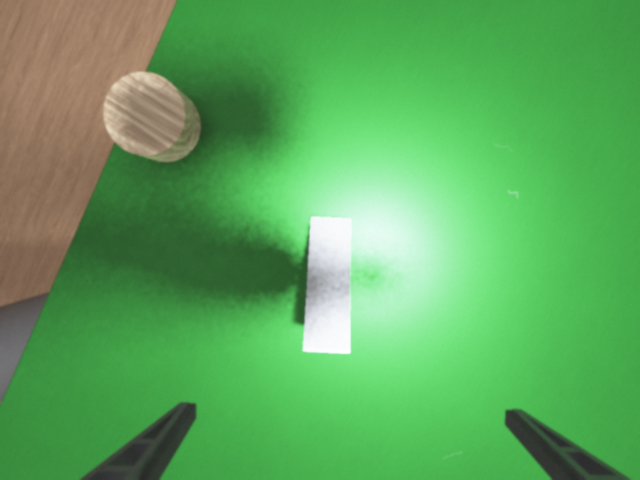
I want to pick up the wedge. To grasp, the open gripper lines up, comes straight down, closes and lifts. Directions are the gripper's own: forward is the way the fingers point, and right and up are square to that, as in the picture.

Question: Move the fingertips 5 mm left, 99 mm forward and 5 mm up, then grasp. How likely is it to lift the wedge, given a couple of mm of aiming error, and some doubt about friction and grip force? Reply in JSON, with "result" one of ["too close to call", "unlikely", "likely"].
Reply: {"result": "unlikely"}

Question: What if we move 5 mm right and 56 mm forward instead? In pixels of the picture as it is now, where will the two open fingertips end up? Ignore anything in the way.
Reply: [251, 340] and [450, 344]

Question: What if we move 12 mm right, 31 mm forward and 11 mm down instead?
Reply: [257, 393] and [492, 398]

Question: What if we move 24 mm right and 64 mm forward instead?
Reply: [295, 335] and [484, 338]
